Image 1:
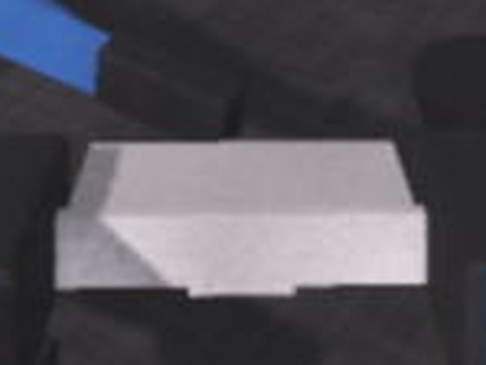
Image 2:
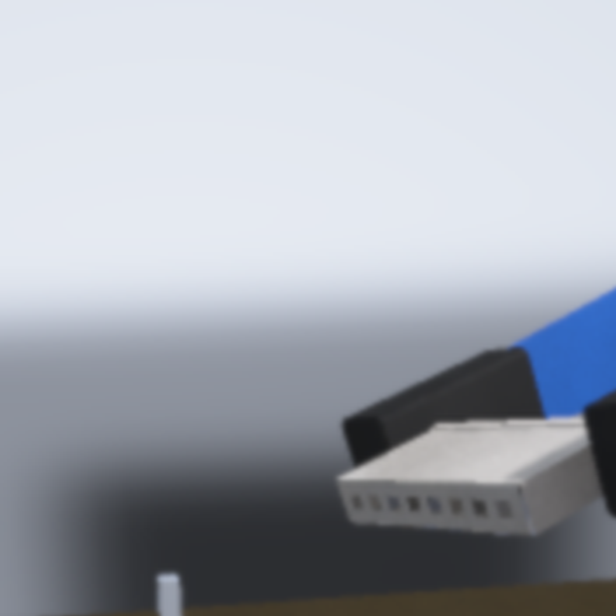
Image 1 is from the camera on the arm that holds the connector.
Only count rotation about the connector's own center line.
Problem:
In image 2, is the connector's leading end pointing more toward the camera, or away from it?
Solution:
toward
